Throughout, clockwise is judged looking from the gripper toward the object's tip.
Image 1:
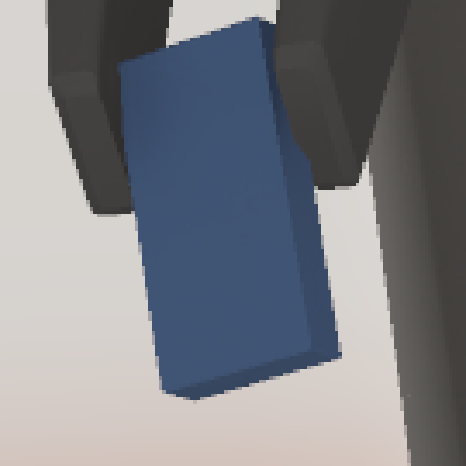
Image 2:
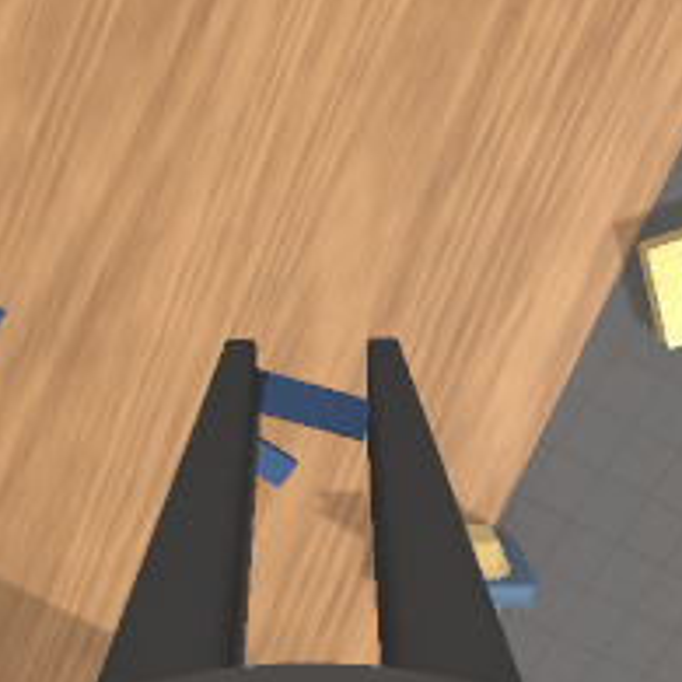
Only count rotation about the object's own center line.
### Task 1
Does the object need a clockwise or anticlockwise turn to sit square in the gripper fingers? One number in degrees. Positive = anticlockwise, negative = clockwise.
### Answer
16

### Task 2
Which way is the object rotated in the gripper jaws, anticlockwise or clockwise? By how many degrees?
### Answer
Clockwise, 16 degrees
